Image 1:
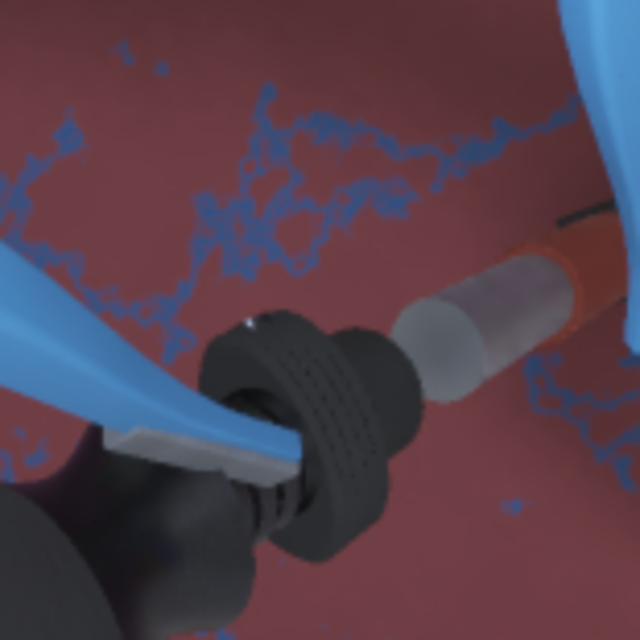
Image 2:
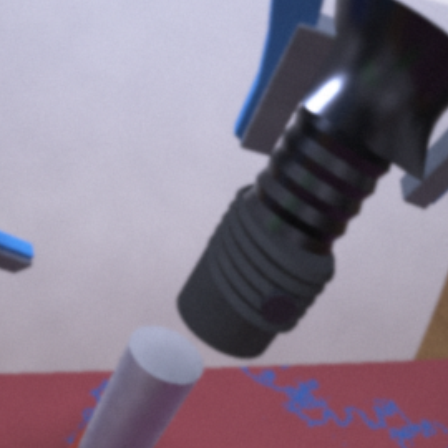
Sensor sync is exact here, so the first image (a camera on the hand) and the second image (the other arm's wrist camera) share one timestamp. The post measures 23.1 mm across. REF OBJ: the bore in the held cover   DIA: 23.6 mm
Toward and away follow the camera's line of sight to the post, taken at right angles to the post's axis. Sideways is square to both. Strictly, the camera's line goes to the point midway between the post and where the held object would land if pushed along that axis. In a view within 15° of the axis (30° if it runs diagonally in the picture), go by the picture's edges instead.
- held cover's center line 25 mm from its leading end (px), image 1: (293, 436)
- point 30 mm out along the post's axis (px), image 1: (362, 395)
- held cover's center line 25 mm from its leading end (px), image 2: (270, 250)
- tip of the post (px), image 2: (167, 353)
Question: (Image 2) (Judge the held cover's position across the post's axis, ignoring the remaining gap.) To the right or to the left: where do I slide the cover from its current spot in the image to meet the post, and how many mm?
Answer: To the left, 8.7 mm
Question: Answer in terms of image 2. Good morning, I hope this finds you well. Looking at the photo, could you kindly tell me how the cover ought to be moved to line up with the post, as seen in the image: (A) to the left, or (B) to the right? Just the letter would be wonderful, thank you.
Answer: A
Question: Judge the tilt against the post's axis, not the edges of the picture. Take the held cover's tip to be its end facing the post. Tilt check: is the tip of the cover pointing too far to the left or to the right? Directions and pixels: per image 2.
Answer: left
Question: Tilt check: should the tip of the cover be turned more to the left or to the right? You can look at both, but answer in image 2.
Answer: right
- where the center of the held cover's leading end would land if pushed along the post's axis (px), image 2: (197, 361)
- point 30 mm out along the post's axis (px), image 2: (213, 271)
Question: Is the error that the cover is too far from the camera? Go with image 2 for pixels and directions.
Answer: Yes
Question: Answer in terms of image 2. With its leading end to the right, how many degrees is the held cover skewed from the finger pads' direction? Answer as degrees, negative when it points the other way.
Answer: -12
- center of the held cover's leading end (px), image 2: (222, 321)
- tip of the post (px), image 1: (436, 351)
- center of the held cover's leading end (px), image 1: (365, 393)
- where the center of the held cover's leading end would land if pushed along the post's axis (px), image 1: (403, 370)
